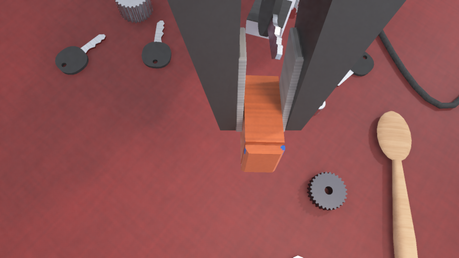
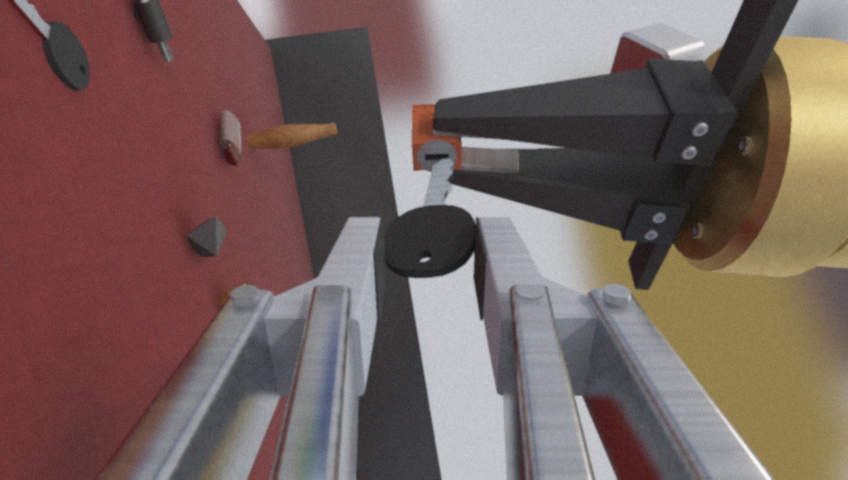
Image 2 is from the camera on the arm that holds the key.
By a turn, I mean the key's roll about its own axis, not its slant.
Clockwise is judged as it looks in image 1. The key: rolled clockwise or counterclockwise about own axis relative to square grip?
clockwise

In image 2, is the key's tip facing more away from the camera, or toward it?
away

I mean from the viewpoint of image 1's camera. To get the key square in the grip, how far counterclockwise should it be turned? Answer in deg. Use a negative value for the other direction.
+12
